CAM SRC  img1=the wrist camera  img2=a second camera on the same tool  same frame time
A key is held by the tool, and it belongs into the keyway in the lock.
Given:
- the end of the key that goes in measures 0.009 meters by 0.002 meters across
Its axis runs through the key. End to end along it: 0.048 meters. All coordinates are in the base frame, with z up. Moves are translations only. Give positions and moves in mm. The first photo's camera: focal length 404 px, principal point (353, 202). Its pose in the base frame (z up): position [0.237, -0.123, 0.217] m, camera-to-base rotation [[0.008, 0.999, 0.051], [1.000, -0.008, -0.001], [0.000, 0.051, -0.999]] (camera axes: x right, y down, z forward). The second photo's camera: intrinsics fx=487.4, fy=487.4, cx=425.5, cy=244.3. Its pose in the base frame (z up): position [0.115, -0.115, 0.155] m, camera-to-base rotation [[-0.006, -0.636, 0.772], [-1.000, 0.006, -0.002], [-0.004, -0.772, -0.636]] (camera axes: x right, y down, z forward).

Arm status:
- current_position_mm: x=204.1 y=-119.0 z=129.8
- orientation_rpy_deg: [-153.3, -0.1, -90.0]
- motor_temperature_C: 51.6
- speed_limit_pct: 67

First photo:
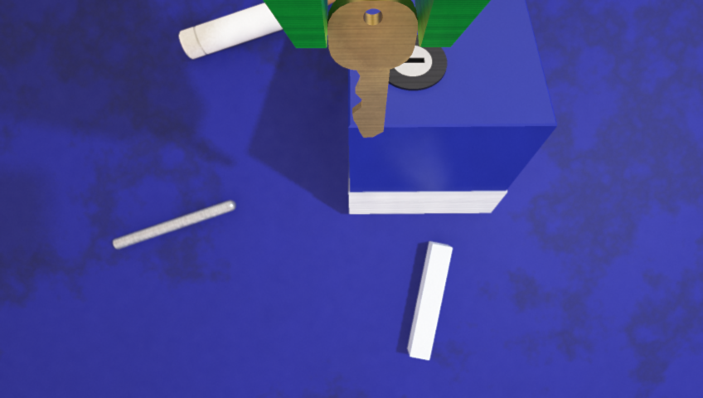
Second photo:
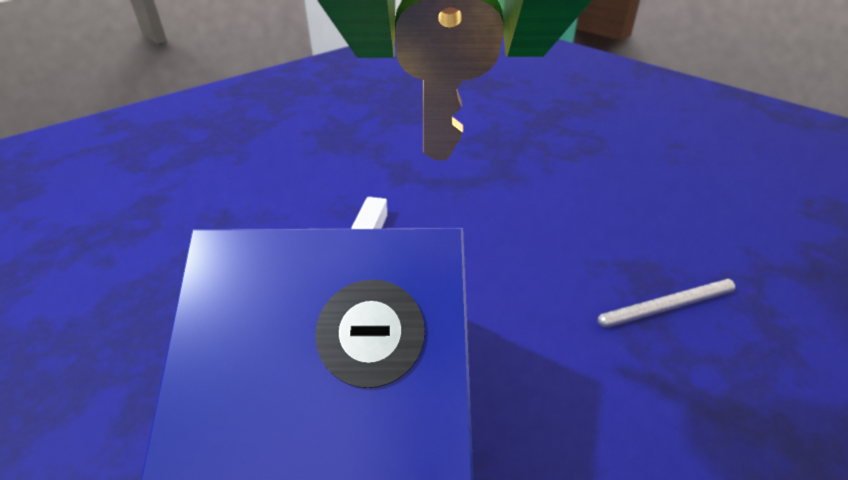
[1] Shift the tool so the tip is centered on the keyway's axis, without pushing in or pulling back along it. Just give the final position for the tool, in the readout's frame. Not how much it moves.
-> x=167.6 y=-101.4 z=111.3
